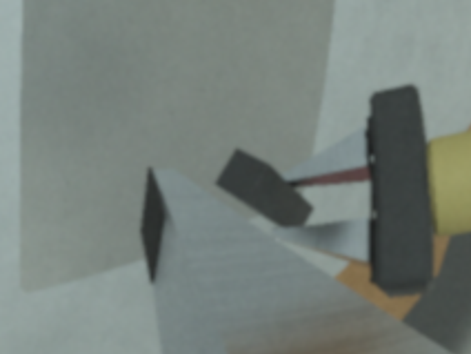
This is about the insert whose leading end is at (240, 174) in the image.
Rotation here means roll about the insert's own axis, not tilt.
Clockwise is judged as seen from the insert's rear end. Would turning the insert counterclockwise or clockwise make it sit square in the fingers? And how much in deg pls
clockwise, 31 degrees
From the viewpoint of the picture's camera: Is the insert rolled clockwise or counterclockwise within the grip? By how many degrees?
clockwise, 31 degrees
